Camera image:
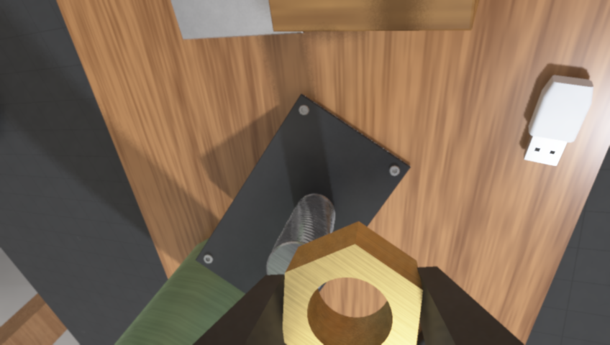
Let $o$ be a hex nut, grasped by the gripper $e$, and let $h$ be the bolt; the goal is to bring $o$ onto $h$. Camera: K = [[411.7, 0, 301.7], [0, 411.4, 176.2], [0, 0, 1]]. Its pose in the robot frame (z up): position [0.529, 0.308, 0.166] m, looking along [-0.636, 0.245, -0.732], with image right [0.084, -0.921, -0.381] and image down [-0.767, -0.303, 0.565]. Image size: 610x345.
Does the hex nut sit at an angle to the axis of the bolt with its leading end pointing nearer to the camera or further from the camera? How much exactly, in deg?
nearer, 3°
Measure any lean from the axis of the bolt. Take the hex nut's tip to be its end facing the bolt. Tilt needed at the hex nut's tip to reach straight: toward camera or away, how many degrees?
Away, 3°
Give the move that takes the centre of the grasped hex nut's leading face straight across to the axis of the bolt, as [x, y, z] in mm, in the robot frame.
[-5.4, 16.6, 6.5]
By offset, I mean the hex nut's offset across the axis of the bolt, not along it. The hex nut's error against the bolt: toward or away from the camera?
Toward
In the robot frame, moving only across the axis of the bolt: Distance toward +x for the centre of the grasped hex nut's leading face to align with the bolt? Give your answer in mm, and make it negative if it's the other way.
-5.4
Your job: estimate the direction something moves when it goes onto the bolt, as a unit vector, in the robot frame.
[-0.48, 0.18, -0.86]
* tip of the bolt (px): [295, 270]
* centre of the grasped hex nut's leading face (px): [353, 284]
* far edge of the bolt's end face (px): [291, 296]
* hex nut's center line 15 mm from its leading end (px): [349, 312]
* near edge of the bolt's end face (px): [299, 244]
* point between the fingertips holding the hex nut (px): [351, 293]
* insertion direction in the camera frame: [0.12, -0.17, 0.98]
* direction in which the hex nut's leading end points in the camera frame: [0.18, -0.21, 0.96]
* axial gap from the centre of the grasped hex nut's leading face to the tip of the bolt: 15.1 mm
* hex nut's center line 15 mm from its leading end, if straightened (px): [353, 310]
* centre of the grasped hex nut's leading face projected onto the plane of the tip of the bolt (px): [353, 263]
